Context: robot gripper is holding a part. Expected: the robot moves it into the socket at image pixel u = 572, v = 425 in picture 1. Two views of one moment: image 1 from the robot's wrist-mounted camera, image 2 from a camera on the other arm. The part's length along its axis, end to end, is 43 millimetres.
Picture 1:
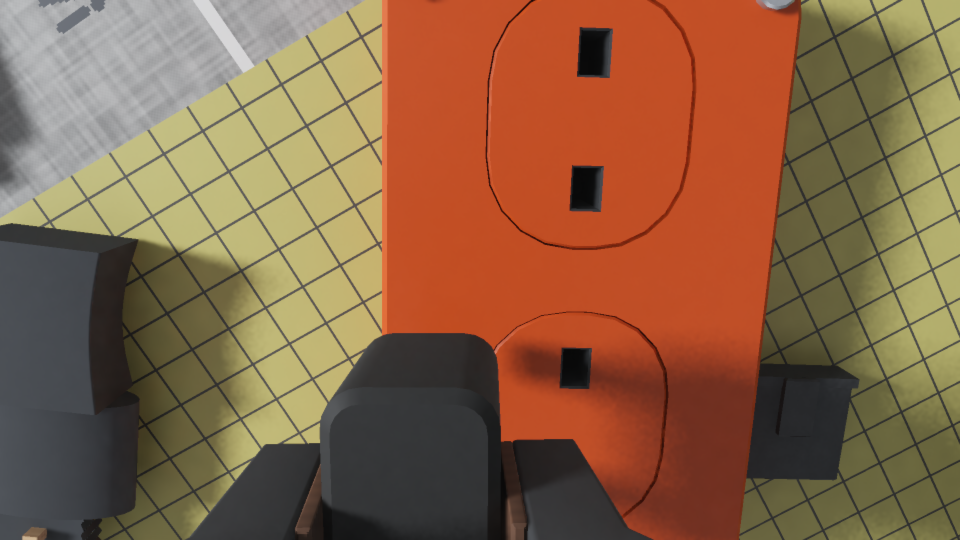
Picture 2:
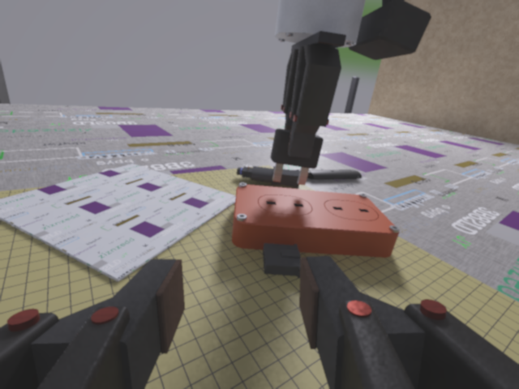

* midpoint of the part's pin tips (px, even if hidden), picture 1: (440, 420)
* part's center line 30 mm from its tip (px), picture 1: (422, 509)
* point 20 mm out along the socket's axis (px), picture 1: (594, 482)
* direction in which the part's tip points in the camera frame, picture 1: [0.01, -0.14, 0.99]
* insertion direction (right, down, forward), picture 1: [-0.04, -0.21, 0.98]
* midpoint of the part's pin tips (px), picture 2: (288, 182)
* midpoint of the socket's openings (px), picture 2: (285, 204)
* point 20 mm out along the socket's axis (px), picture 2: (288, 180)
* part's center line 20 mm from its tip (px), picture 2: (293, 160)
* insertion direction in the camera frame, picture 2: [-0.12, 0.92, 0.38]
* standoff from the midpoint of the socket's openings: 9 mm
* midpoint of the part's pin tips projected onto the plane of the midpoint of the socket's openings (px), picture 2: (287, 192)
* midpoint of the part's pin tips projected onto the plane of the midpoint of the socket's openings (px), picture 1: (441, 398)

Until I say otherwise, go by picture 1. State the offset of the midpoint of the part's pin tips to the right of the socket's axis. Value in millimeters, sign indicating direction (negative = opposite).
-22

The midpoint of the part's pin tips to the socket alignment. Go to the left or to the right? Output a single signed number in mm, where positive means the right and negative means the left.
22

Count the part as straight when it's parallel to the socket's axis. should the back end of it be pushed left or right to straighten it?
right

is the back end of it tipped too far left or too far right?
left

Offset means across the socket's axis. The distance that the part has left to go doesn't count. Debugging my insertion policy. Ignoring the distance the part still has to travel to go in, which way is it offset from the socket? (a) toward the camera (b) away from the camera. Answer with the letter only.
a

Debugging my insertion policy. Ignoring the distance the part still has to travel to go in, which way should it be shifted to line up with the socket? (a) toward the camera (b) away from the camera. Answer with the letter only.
b

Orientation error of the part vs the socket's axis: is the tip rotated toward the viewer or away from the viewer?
away

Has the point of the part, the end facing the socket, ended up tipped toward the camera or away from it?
Away from it

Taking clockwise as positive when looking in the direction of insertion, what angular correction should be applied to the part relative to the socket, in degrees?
2°
